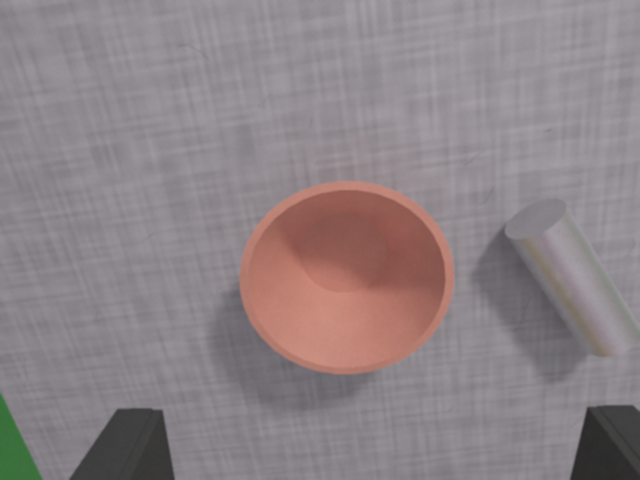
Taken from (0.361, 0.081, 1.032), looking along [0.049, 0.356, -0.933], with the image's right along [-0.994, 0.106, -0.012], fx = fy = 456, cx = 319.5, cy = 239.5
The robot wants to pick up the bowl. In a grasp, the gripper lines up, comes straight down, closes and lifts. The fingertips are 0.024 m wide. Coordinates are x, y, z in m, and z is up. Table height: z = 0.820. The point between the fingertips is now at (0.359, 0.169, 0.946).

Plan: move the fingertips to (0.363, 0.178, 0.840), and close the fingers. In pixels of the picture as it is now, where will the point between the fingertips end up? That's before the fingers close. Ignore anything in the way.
(342, 285)

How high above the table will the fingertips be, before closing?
0.020 m

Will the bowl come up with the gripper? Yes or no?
Yes

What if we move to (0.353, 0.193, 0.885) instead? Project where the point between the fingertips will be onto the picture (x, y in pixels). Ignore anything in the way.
(376, 369)

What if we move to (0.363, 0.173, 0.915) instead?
(351, 380)

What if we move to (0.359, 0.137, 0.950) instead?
(363, 343)

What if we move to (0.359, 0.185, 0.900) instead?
(362, 378)
